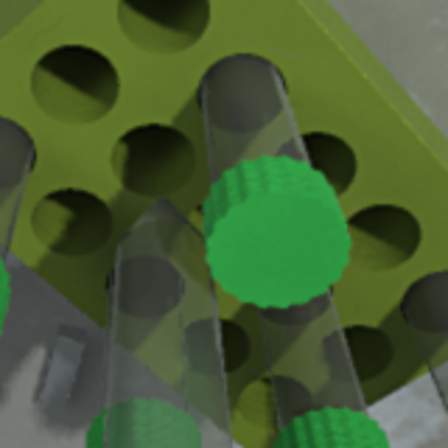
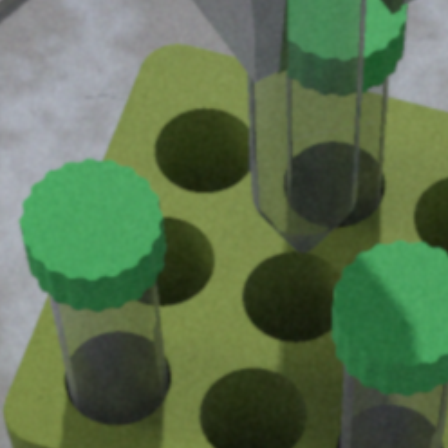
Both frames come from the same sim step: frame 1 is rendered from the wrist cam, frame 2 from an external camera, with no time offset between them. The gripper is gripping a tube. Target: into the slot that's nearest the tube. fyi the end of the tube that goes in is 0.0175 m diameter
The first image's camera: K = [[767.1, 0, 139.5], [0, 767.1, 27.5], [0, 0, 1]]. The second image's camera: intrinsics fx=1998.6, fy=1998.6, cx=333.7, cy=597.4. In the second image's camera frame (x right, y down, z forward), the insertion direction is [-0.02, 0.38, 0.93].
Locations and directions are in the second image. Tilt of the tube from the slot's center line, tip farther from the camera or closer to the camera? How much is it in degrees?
0°
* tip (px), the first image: [162, 206]
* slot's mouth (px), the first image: [153, 161]
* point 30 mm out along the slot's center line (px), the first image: [154, 249]
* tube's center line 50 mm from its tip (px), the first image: [167, 420]
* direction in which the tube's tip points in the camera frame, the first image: [0.01, -0.39, 0.92]
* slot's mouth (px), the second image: [294, 296]
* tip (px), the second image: [303, 241]
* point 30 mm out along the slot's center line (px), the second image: [294, 203]
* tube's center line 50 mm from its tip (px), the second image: [305, 60]
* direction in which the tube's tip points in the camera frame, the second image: [-0.02, 0.38, 0.93]
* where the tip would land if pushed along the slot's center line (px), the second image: [303, 292]
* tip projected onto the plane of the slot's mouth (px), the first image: [161, 161]
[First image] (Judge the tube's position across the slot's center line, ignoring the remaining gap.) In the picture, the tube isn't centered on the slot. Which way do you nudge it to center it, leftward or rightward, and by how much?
Leftward, 2 mm
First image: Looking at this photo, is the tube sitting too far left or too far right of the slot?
It's sitting too far right.
